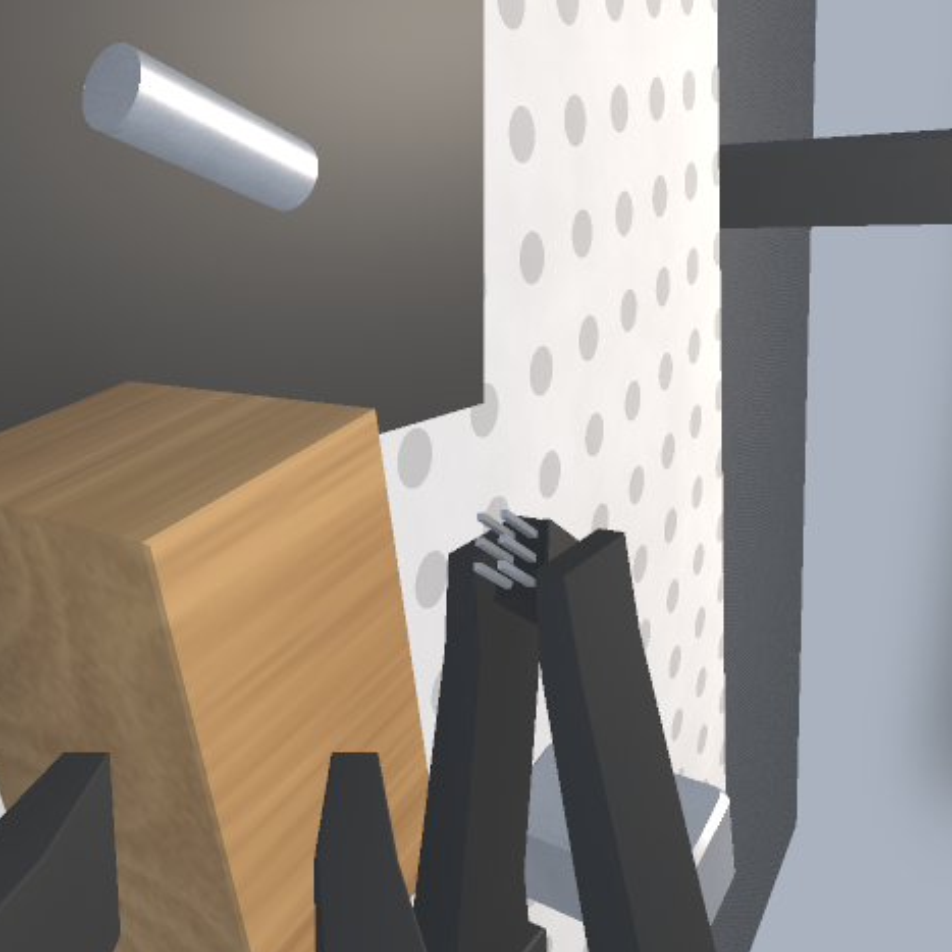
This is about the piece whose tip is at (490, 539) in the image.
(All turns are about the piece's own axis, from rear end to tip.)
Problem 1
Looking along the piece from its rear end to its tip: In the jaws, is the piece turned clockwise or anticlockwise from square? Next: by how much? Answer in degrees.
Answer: clockwise, 14°
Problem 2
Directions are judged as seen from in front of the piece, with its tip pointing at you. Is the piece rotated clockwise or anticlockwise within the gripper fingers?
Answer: anticlockwise
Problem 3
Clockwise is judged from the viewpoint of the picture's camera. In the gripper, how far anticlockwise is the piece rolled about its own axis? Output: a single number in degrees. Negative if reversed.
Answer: 14
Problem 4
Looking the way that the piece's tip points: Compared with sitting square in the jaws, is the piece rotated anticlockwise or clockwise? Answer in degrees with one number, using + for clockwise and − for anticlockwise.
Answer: 14
